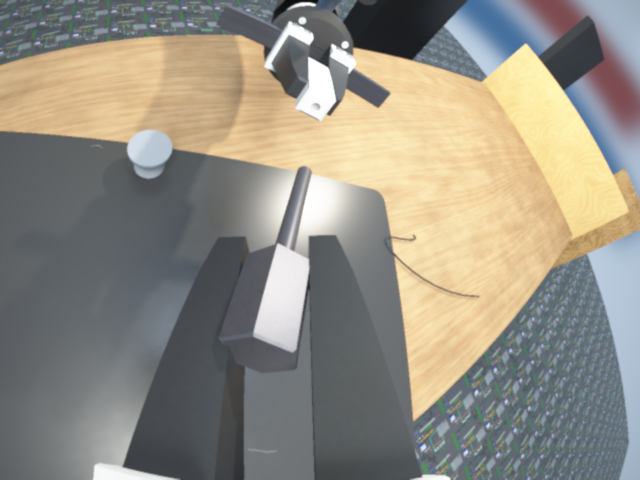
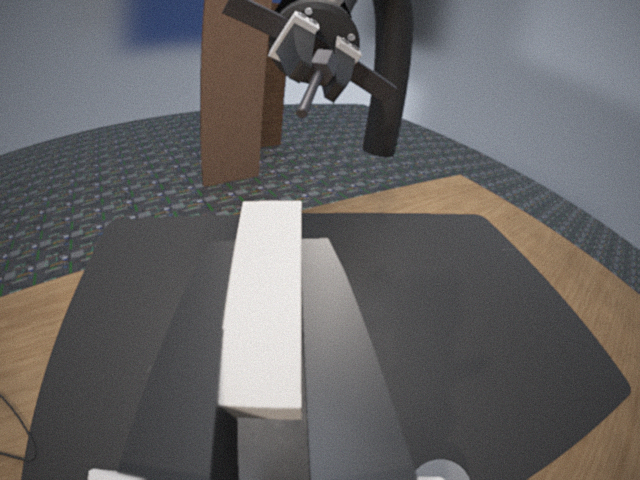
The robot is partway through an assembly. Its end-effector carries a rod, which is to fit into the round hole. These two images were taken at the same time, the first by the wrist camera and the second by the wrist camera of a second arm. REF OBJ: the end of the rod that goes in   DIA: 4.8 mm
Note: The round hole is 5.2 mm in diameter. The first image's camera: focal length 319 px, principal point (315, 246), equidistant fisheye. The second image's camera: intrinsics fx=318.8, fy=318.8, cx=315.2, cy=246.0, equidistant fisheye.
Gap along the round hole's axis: 56 mm
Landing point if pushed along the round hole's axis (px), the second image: (299, 212)
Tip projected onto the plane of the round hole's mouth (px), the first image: (304, 98)
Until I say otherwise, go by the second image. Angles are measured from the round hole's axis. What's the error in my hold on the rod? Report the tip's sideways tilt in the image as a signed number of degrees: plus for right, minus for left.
-11°
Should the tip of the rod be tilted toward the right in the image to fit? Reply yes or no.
yes
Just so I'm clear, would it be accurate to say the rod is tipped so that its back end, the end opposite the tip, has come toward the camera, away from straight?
Yes
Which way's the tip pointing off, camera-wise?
Away from the camera.
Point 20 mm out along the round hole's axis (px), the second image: (278, 170)
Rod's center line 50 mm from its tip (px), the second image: (320, 69)
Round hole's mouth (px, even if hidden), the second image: (273, 215)
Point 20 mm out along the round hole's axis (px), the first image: (316, 127)
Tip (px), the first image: (304, 171)
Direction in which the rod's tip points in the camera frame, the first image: [0.10, -0.68, 0.73]
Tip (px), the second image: (301, 113)
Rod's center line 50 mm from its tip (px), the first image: (273, 294)
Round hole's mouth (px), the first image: (315, 107)
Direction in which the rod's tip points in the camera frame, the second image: [-0.17, 0.79, -0.59]
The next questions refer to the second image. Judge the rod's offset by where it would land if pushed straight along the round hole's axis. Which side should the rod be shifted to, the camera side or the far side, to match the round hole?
The far side, 2 mm.
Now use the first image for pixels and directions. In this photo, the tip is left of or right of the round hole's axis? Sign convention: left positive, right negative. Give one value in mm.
5
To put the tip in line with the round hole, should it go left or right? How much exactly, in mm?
Right, 5 mm
